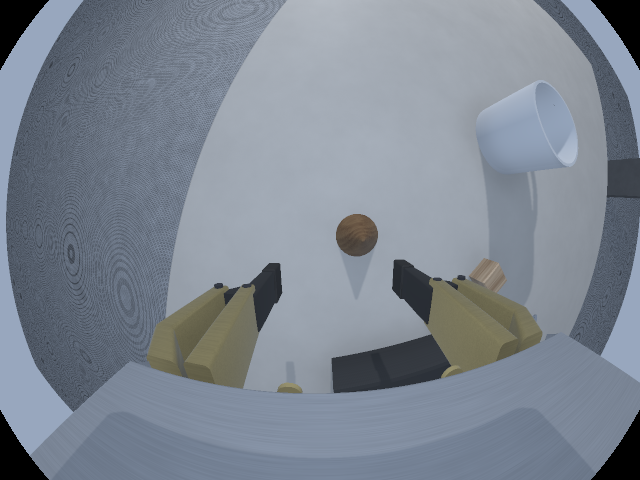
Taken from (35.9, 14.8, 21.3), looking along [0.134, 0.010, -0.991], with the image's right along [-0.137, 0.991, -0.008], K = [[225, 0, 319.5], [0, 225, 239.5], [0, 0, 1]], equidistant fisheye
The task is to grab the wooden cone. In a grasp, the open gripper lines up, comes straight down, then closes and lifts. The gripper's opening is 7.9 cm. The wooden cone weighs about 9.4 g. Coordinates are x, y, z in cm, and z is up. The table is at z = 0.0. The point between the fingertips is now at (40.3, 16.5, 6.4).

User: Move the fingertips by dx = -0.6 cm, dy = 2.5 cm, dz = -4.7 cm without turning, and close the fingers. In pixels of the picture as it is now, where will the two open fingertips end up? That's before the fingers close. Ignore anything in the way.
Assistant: (319, 260) and (403, 257)

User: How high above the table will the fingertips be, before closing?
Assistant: 1.7 cm

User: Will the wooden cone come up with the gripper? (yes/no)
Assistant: no
